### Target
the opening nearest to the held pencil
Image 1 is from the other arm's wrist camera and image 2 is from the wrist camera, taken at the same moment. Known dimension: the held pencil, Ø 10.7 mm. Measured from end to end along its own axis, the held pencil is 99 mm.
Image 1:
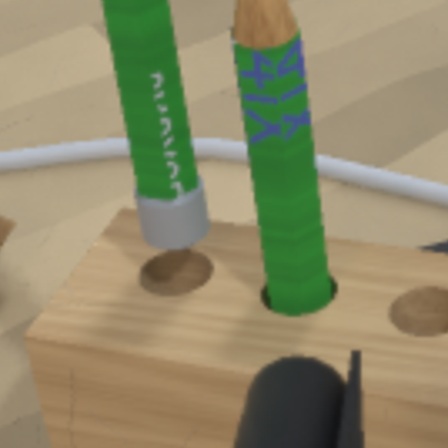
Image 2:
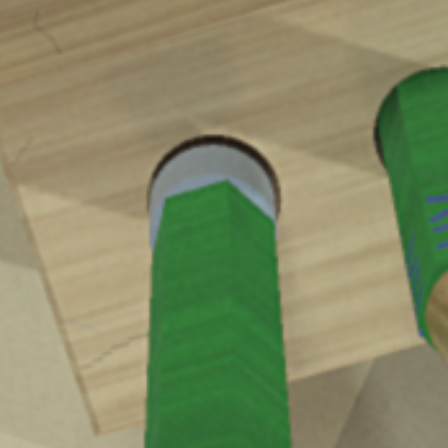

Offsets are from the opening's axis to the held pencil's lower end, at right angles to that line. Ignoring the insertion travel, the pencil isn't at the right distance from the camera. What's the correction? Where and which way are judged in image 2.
Move it farther from the camera.
